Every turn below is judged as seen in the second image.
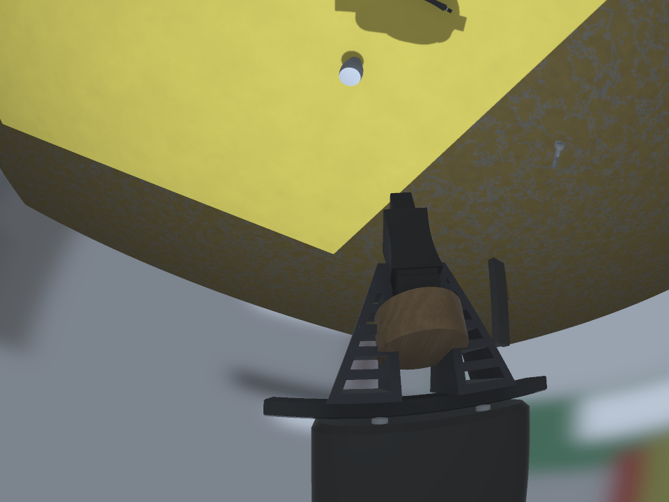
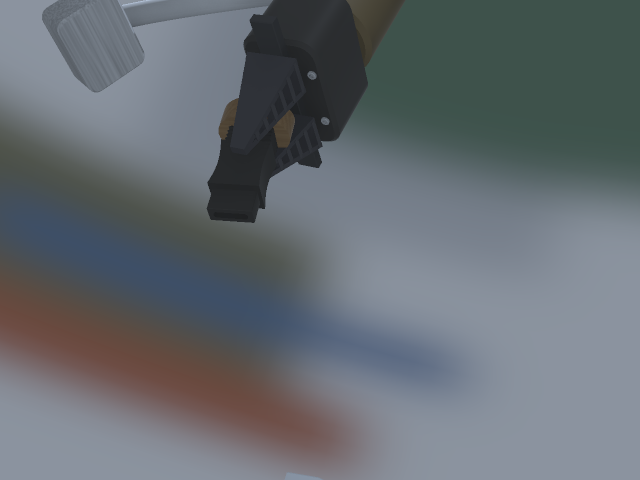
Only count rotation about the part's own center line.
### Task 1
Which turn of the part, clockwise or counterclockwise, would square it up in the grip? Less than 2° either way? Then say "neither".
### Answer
Counterclockwise
